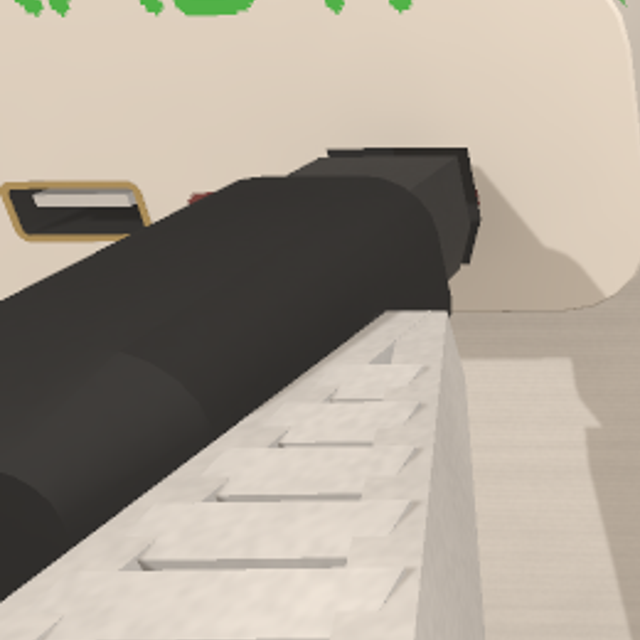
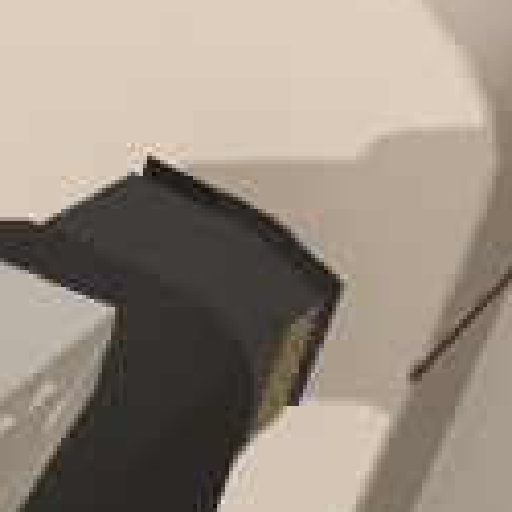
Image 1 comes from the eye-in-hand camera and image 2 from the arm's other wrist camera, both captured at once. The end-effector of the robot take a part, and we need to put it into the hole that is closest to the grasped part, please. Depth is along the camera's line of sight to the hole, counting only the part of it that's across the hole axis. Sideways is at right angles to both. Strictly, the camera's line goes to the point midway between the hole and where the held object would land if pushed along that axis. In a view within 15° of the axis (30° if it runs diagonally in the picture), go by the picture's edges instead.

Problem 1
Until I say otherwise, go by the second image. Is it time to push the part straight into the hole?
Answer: Yes. It's lined up and straight, so guide it straight in.
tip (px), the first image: (402, 213)
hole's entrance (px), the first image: (410, 208)
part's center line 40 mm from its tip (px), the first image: (40, 487)
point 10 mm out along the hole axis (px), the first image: (354, 250)
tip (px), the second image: (207, 309)
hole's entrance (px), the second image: (221, 298)
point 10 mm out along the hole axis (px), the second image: (117, 376)
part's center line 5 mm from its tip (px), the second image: (156, 347)
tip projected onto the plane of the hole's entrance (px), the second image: (221, 298)
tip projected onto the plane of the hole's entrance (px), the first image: (410, 208)
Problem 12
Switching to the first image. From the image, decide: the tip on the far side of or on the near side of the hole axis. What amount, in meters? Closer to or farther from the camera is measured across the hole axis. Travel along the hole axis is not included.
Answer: 0.0000 m
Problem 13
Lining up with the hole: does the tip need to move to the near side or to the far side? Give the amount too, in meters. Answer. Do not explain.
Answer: 0.0000 m
